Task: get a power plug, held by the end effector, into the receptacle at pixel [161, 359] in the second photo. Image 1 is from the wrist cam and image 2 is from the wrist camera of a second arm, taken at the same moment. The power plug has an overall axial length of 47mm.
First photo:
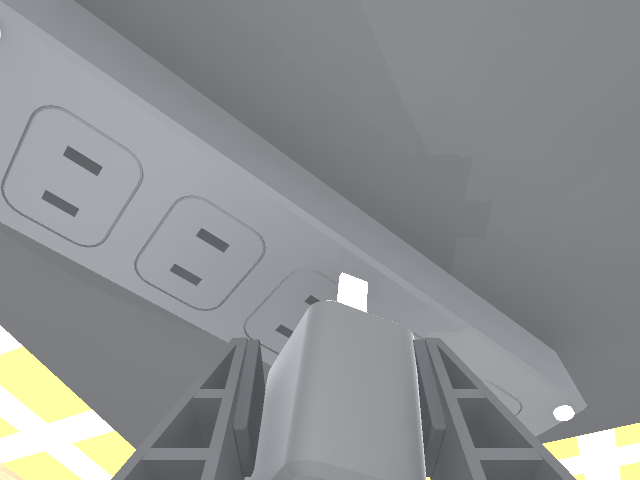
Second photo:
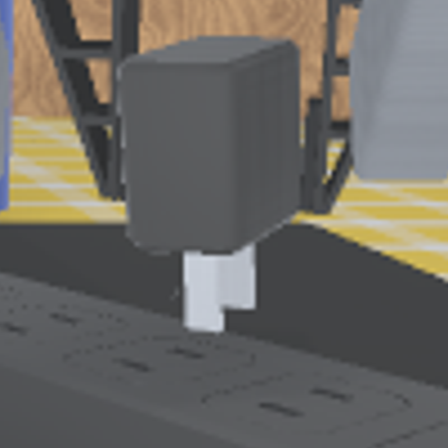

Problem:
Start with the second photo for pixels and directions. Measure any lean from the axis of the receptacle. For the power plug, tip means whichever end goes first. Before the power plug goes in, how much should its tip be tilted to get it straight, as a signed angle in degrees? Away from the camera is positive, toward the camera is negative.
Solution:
-6°

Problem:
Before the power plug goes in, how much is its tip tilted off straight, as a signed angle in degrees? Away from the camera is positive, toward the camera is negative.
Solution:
+6°

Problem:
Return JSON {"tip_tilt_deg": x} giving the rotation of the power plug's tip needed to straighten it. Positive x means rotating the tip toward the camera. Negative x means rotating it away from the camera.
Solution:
{"tip_tilt_deg": 6}

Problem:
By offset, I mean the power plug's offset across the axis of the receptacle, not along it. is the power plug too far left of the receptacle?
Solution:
no

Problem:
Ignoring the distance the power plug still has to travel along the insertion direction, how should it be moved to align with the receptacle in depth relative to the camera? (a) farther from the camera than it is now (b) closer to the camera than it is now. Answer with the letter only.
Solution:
b

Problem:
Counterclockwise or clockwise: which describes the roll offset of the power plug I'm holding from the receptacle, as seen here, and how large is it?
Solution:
Counterclockwise, 15°.

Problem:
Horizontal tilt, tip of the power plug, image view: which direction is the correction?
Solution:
Left

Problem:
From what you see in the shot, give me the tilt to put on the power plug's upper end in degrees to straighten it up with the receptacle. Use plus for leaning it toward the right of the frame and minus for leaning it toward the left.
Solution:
5°

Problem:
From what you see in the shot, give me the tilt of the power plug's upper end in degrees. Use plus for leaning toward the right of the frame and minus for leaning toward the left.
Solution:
-5°

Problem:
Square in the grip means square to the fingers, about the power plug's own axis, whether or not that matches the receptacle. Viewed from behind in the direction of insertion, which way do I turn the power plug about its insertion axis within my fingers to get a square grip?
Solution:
Anticlockwise

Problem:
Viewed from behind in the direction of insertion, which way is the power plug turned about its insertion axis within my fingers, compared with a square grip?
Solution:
Clockwise

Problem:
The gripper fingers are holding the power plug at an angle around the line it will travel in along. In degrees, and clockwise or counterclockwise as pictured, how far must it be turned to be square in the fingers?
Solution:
23 degrees, counterclockwise
